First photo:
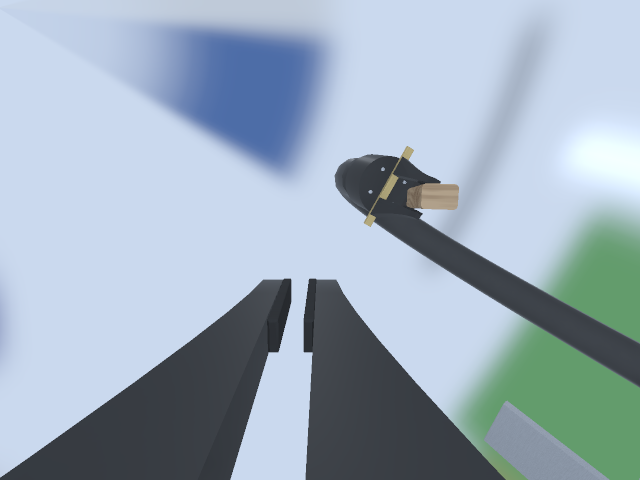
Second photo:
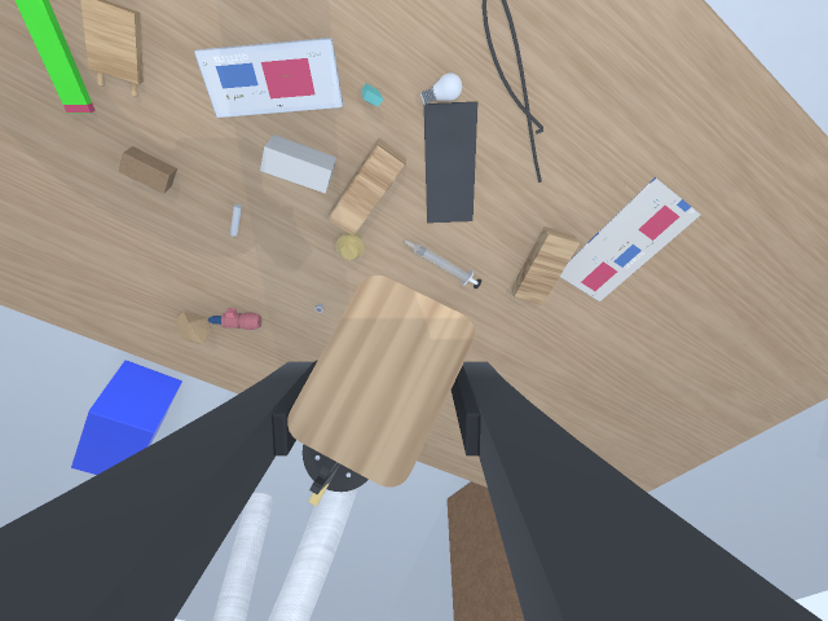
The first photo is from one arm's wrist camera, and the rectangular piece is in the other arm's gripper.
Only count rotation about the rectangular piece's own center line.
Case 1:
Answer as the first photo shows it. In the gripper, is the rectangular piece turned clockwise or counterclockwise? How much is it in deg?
27 deg counterclockwise

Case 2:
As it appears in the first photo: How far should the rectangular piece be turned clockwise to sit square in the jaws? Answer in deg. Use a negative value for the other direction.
27

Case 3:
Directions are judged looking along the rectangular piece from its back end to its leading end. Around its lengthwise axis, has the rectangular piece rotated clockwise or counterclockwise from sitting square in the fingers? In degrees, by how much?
27 deg clockwise
